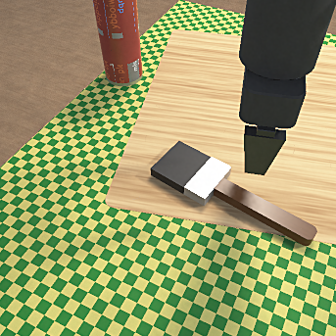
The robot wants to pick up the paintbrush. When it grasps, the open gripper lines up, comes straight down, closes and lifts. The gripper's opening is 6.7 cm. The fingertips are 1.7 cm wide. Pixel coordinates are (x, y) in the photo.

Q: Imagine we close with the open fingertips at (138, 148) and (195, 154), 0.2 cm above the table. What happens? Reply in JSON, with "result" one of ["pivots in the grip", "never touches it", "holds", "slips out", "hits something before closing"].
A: {"result": "hits something before closing"}
